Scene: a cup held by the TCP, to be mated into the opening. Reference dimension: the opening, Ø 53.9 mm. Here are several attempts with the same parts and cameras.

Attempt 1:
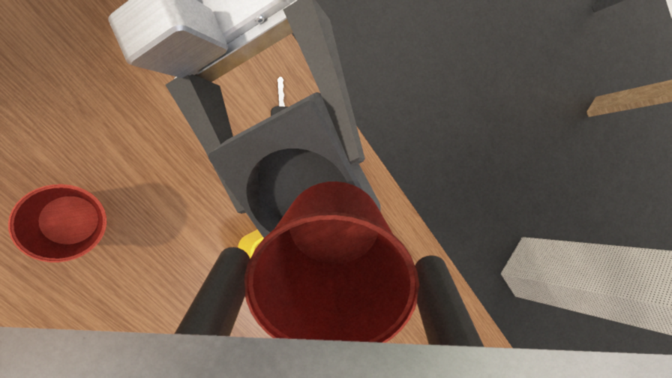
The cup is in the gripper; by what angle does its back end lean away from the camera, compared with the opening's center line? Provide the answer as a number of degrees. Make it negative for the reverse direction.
-5
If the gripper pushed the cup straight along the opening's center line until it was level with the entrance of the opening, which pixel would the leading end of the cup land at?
(338, 205)
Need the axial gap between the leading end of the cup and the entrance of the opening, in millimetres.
18.8

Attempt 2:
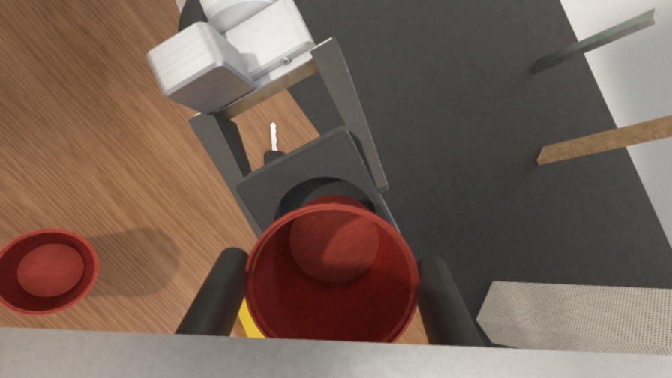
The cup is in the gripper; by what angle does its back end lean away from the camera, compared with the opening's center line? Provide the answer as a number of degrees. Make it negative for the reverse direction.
-6
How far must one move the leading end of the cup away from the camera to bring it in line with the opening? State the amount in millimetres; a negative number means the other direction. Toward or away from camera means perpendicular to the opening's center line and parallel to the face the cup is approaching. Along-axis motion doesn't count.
1.7
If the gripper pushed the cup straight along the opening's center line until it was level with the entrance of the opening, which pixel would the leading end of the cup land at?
(334, 225)
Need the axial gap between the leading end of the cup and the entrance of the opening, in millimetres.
17.5

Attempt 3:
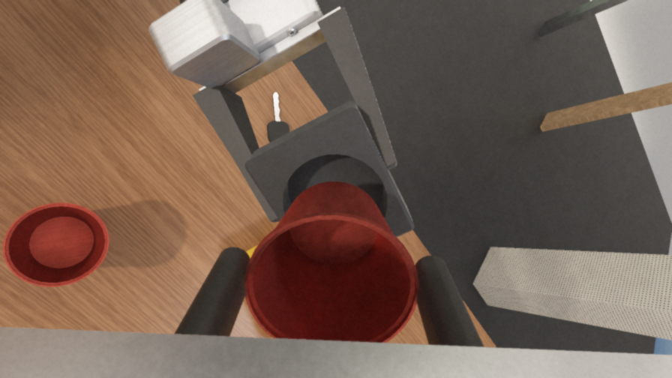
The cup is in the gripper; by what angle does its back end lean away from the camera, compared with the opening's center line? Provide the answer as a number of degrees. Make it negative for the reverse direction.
0
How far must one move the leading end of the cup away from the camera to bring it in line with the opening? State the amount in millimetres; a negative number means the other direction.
0.0
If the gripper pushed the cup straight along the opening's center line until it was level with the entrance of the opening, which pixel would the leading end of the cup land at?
(335, 204)
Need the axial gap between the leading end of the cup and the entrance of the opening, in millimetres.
22.0

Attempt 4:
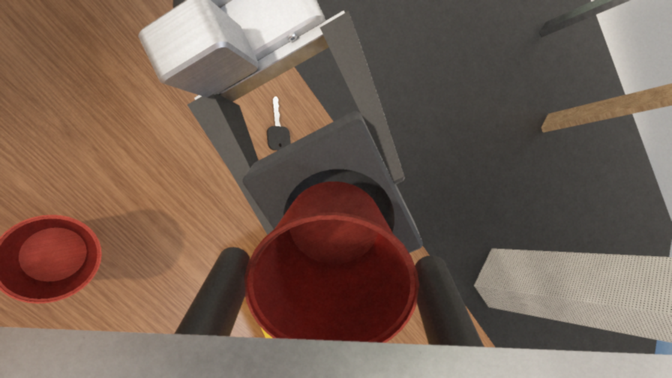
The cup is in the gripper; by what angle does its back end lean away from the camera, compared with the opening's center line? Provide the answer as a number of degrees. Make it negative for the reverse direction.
0
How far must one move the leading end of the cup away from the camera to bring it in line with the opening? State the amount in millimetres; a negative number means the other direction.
2.8
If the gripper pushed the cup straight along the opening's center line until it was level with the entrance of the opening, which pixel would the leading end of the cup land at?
(334, 216)
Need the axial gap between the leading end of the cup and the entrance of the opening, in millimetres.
8.8

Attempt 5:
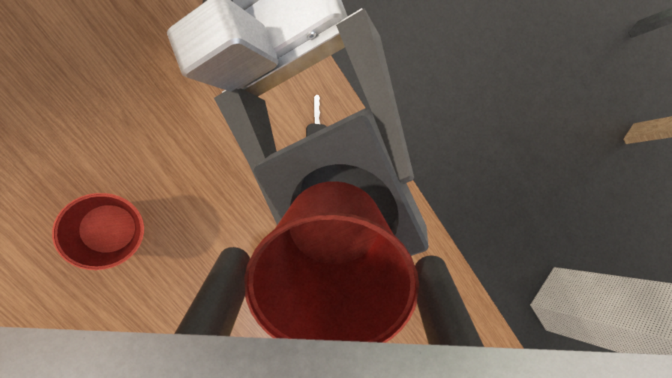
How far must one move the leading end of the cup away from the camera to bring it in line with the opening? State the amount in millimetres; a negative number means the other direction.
0.8
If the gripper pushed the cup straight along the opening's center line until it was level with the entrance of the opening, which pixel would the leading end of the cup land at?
(338, 213)
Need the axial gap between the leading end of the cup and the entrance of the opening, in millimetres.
12.0

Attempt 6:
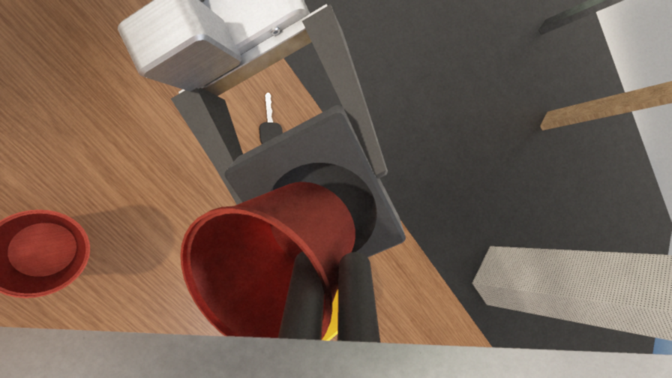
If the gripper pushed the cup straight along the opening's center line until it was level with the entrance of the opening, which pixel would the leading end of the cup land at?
(312, 214)
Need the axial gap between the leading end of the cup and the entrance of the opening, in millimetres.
12.5

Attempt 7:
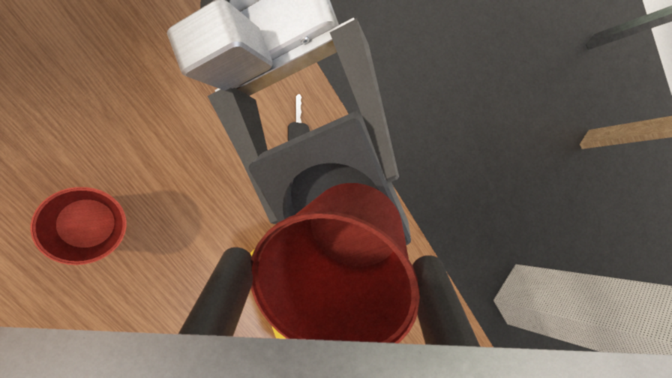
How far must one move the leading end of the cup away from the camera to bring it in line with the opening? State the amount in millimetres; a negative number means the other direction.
6.4
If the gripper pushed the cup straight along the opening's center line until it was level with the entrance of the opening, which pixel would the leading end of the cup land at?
(357, 206)
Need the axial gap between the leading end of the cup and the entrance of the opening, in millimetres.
22.5

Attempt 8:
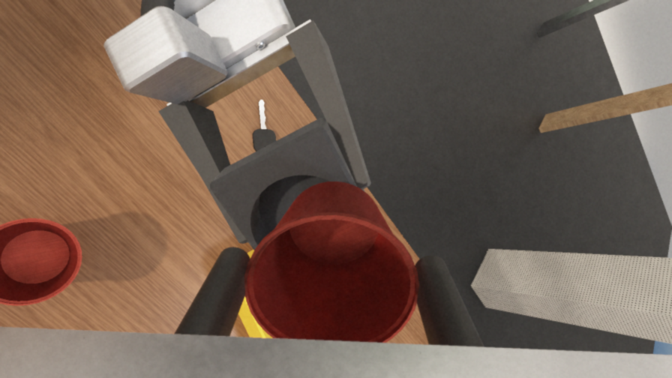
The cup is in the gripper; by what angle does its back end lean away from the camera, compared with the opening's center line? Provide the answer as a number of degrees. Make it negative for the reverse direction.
0
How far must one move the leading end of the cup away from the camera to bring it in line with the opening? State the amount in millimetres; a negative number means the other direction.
8.5
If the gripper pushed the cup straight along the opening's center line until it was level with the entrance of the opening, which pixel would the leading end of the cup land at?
(334, 214)
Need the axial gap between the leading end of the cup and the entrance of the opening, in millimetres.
10.8
